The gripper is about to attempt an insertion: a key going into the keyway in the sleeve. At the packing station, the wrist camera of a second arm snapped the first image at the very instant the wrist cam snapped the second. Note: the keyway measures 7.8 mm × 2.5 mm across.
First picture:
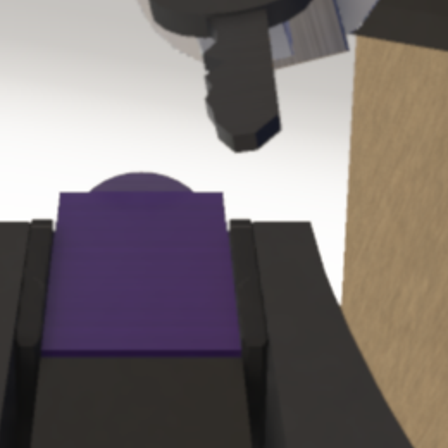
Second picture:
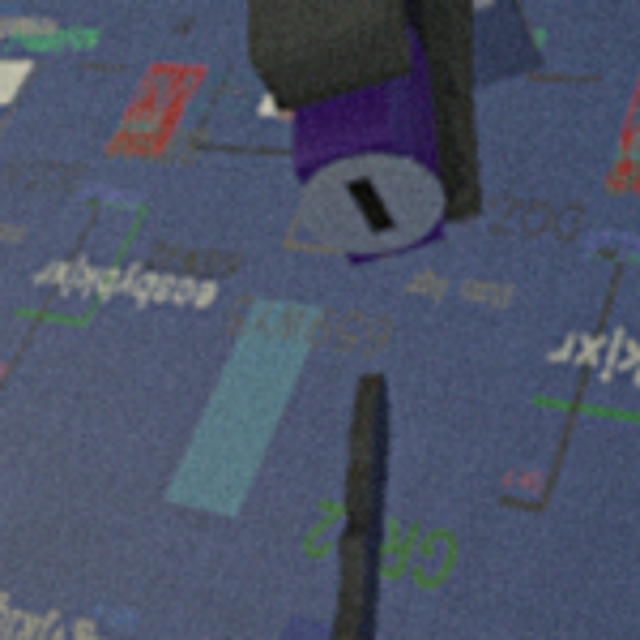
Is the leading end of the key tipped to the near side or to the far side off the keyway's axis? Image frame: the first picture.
far side
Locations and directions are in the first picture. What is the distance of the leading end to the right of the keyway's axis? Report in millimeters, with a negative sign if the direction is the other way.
10
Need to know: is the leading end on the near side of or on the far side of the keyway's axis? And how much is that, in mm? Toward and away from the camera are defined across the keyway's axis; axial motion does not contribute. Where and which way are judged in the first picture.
3 mm to the near side
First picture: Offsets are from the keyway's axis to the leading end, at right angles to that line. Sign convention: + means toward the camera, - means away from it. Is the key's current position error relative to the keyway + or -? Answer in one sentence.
The error is +.
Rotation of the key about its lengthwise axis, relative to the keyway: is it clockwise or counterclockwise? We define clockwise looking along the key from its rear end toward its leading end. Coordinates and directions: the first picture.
clockwise
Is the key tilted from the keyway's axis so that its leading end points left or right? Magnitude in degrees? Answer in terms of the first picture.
1.2 deg left
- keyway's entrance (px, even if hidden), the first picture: [141, 237]
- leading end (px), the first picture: [245, 143]
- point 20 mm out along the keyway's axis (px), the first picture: [141, 141]
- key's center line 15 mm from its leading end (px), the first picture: [238, 65]
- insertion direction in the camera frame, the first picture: [0.00, 0.36, -0.93]
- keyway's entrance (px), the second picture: [371, 205]
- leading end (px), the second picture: [374, 379]
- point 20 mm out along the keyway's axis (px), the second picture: [381, 391]
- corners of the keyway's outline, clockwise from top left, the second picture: [342, 183], [368, 175], [398, 227], [373, 234]
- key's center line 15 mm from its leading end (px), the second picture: [361, 538]
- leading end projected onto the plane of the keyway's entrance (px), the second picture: [369, 281]
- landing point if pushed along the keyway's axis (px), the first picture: [253, 198]
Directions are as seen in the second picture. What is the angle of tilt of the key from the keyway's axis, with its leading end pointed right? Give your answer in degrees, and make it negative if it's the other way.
6.7
